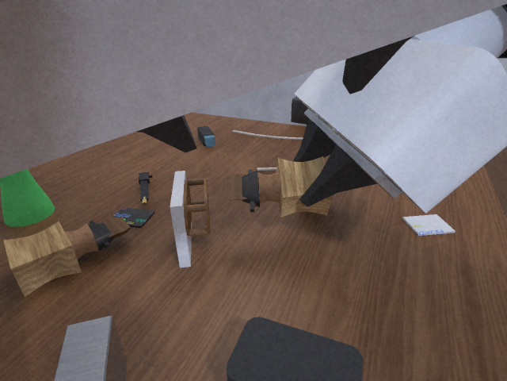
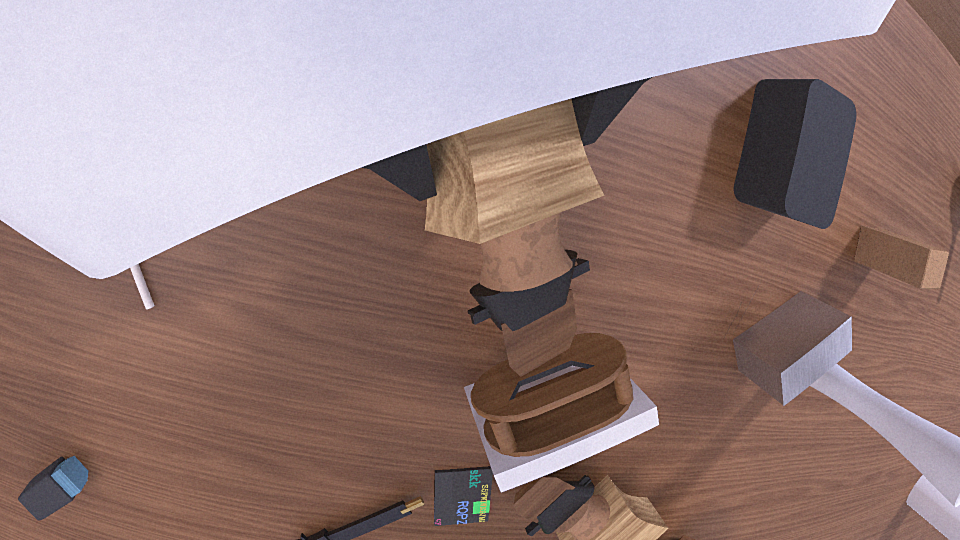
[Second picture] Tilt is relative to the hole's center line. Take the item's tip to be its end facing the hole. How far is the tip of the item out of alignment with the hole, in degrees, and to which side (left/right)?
6.0 degrees, left
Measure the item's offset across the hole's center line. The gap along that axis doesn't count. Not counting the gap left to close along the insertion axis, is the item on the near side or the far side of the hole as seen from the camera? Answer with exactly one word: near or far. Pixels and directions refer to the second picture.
near
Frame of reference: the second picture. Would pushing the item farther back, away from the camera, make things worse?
No
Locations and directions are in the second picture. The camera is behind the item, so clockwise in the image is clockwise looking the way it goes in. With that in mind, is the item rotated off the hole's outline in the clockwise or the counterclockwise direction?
It's rotated off in the counterclockwise direction.
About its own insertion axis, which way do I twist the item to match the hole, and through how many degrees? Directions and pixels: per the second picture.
Clockwise, through 22.6 degrees.
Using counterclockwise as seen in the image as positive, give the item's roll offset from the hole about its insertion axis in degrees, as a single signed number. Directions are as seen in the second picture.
22.6
